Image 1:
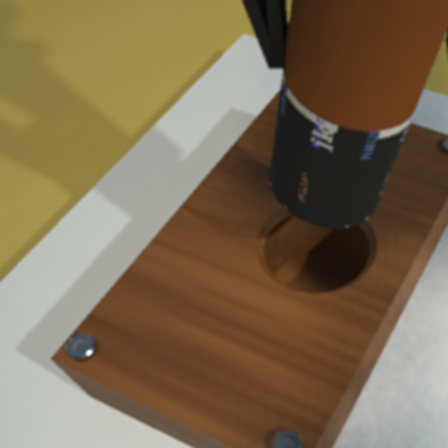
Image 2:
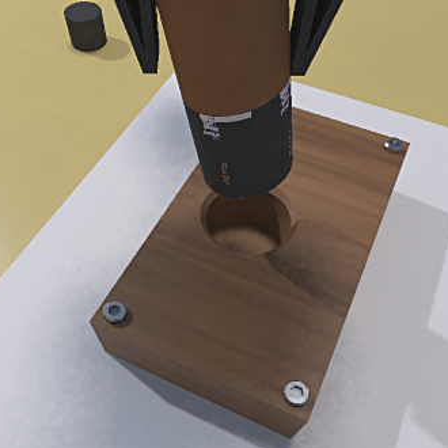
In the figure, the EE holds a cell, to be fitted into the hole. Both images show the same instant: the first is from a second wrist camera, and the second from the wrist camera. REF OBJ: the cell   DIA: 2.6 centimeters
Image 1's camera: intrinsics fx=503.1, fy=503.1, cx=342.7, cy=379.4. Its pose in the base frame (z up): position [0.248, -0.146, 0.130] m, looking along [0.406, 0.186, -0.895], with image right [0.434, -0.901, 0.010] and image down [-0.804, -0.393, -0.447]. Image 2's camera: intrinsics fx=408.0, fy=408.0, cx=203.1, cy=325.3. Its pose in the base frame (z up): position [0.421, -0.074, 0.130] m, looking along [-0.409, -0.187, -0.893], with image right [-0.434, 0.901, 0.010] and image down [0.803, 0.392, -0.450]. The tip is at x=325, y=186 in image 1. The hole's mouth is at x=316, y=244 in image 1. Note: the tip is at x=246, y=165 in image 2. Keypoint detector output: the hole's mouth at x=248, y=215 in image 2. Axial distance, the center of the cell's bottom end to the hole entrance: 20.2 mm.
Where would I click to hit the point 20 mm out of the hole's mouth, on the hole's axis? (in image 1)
x=313, y=185
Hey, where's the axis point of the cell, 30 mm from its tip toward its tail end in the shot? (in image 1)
x=357, y=59
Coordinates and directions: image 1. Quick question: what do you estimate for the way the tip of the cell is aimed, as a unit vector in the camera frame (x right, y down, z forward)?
[-0.23, 0.42, 0.88]
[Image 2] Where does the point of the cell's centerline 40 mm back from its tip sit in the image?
x=224, y=10
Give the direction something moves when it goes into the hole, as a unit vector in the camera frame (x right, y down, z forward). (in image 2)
[-0.01, 0.45, 0.89]
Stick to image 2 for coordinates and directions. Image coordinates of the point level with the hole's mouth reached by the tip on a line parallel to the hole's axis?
x=240, y=214
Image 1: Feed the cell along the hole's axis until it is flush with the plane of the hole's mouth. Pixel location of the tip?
x=326, y=245
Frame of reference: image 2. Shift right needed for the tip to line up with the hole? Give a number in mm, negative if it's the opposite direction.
3
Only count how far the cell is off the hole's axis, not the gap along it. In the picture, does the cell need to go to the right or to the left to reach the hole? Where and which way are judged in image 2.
It needs to go to the right.
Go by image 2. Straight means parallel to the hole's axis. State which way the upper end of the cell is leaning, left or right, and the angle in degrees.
Left, 13 degrees
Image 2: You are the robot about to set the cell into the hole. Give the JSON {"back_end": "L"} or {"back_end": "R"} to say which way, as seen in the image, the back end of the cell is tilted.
{"back_end": "L"}
